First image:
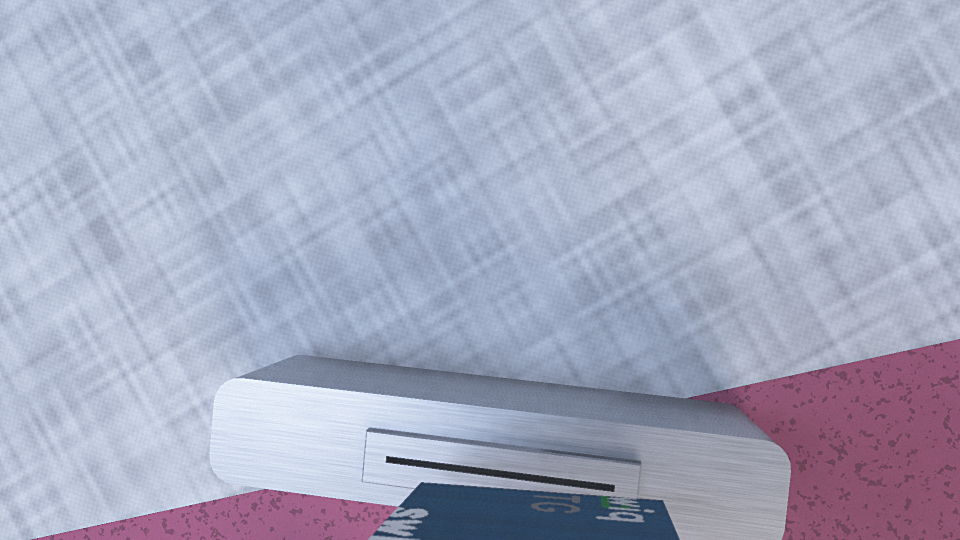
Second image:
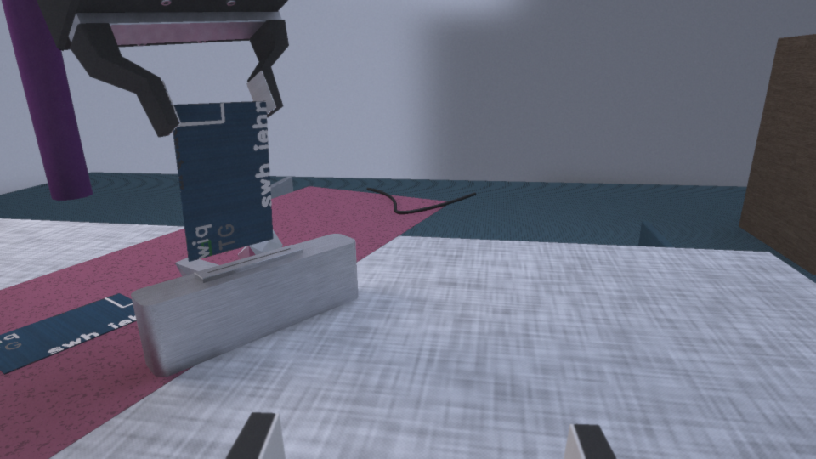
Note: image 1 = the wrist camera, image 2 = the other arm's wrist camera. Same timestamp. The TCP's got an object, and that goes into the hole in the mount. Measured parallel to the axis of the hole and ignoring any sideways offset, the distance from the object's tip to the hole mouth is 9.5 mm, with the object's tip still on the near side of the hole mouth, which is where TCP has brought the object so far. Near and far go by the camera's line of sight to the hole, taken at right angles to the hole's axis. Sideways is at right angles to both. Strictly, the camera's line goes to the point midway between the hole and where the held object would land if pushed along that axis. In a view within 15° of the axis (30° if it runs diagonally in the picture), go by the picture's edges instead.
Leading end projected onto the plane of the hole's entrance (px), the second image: (235, 264)
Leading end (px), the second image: (233, 249)
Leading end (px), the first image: (539, 492)
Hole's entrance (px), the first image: (498, 473)
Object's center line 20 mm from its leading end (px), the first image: (534, 516)
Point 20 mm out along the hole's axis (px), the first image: (489, 501)
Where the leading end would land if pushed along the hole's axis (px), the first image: (541, 480)
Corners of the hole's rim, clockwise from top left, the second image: (208, 271), (288, 248), (290, 249), (209, 272)
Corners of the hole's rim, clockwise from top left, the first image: (388, 456), (612, 484), (611, 491), (388, 463)
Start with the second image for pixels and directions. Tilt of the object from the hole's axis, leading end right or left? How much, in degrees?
3° left
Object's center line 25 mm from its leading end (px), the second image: (230, 210)
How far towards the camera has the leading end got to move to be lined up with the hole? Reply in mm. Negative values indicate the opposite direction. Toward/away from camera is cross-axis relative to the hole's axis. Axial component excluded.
-3.8
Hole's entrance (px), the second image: (251, 259)
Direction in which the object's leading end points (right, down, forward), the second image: [-0.05, 0.94, 0.35]
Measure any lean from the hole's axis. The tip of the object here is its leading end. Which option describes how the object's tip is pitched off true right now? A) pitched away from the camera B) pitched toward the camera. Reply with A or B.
A
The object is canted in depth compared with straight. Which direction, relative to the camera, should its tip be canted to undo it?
Toward the camera
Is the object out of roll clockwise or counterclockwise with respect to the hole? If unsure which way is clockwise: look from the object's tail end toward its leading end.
Counterclockwise
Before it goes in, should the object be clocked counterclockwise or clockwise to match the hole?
clockwise
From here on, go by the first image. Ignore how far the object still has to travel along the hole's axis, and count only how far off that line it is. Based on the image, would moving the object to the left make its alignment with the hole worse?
No
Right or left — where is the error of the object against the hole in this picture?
Right
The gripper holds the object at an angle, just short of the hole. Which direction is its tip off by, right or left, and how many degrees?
Right, 2 degrees
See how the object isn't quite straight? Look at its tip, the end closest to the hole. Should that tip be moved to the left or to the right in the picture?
Left
